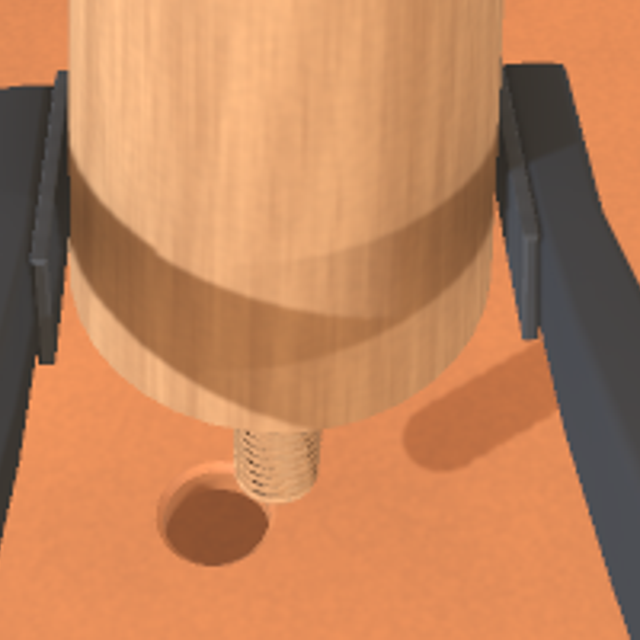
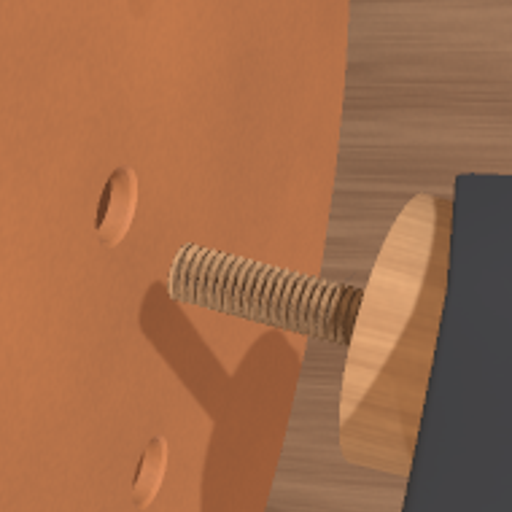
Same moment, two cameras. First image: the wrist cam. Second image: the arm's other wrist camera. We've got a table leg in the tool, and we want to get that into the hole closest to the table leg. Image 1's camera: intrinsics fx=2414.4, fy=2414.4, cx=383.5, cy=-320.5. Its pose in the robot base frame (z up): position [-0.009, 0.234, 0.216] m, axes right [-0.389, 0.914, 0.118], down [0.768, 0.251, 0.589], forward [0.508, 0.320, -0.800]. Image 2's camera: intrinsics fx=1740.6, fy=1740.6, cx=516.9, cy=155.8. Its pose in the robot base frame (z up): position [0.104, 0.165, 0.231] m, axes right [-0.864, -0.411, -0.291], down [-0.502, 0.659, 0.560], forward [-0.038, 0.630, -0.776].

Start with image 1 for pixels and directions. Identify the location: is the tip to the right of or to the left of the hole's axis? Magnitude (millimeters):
4.3 mm right
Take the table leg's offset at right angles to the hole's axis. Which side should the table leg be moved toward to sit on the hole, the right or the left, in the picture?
left
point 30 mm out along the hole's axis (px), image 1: [196, 229]
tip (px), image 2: [179, 270]
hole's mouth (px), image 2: [117, 206]
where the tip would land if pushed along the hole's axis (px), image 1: [279, 534]
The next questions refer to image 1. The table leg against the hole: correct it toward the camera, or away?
away
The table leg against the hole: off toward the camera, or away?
toward the camera
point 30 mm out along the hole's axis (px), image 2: [403, 272]
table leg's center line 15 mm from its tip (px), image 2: [322, 309]
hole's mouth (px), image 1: [216, 512]
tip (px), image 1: [276, 469]
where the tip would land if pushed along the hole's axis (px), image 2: [110, 254]
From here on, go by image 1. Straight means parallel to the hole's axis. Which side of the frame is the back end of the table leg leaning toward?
Right
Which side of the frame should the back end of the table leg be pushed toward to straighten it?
Left
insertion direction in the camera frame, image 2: [-0.96, -0.20, 0.21]
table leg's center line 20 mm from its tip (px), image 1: [280, 276]
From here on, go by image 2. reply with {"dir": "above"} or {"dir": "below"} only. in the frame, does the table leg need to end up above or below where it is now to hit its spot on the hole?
{"dir": "above"}
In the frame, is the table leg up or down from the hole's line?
It's down from the line in the frame.
